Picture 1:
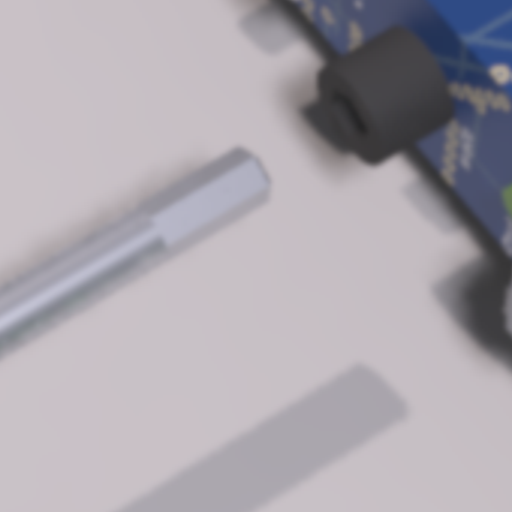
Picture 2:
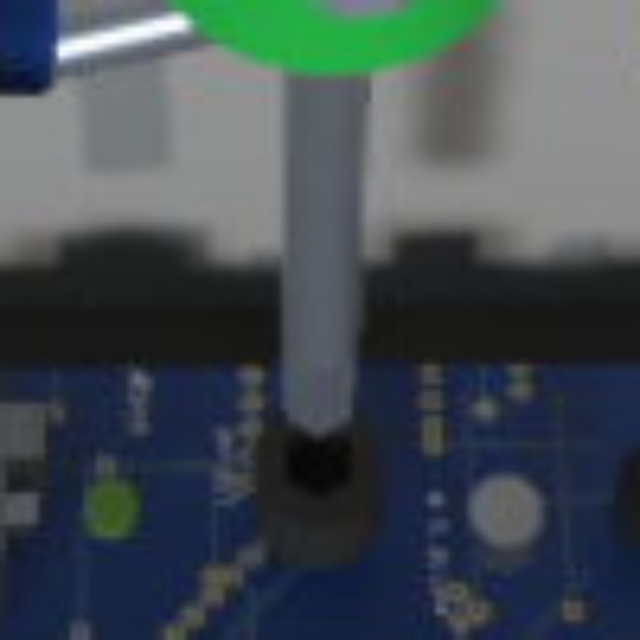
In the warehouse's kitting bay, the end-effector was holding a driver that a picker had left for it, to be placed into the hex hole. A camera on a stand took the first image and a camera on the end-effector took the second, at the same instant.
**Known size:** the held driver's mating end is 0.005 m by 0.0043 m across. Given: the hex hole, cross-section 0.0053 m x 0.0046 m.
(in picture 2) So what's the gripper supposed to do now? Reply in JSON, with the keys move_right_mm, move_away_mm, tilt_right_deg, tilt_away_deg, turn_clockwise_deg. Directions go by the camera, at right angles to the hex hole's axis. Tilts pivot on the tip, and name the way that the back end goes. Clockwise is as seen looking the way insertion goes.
{"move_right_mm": 0.0, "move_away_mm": 0.0, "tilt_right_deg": 0, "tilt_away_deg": 0, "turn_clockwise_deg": 0}
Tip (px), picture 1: (256, 171)
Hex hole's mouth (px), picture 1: (349, 117)
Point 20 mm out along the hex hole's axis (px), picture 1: (137, 241)
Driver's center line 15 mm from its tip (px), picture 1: (96, 266)
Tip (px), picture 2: (319, 402)
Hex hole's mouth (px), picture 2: (318, 460)
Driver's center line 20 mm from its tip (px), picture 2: (322, 256)
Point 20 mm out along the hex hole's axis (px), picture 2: (320, 323)
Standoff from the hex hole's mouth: 8.9 mm
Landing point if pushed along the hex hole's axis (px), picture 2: (317, 460)
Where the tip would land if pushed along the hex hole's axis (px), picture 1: (349, 117)
